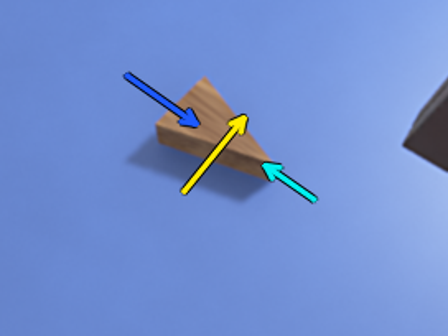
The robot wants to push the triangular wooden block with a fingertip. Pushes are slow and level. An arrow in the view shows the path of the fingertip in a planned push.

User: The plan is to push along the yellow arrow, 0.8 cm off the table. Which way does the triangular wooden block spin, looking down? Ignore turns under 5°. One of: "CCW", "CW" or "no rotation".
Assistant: CCW
